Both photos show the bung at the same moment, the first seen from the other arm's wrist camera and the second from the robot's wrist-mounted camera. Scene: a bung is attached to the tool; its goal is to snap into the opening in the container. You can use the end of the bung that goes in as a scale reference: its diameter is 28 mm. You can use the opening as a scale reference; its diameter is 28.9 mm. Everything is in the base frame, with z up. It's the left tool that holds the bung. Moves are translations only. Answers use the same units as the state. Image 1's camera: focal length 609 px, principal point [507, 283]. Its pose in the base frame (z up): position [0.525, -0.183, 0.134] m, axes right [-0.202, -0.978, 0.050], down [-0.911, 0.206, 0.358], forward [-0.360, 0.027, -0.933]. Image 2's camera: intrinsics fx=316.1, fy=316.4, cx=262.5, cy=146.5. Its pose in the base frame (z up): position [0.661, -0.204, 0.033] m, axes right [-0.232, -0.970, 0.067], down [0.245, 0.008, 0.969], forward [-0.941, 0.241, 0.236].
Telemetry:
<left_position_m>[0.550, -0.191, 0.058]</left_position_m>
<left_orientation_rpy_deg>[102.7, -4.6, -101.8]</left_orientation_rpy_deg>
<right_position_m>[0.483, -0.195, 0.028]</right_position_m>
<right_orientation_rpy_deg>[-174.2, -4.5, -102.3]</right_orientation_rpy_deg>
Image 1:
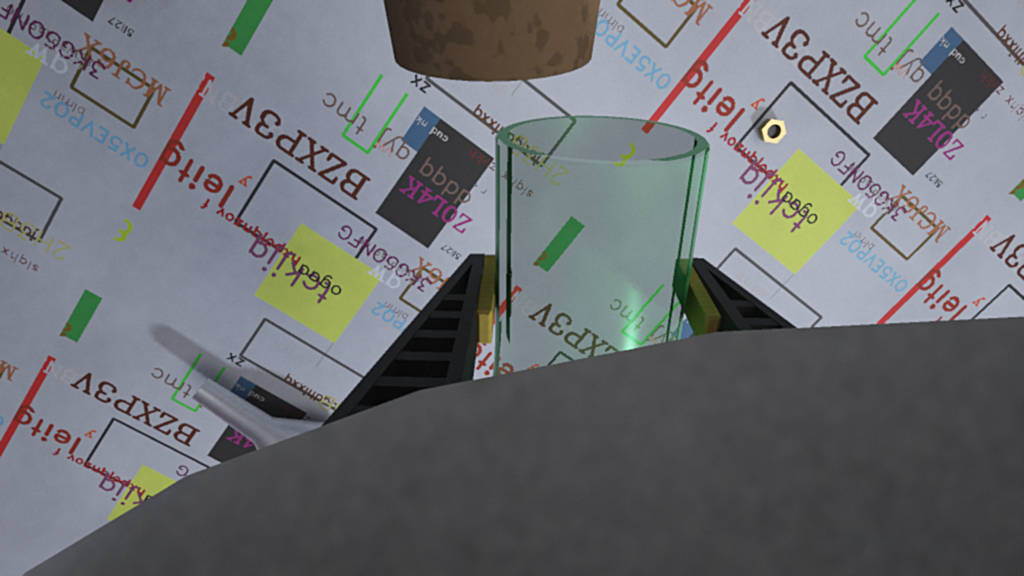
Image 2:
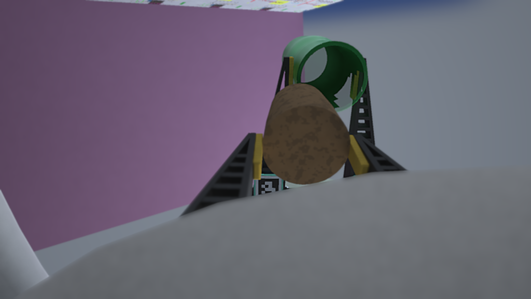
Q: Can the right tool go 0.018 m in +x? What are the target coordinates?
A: [0.501, -0.195, 0.028]
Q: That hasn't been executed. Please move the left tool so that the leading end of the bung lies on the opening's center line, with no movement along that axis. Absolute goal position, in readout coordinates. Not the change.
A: [0.548, -0.208, 0.047]
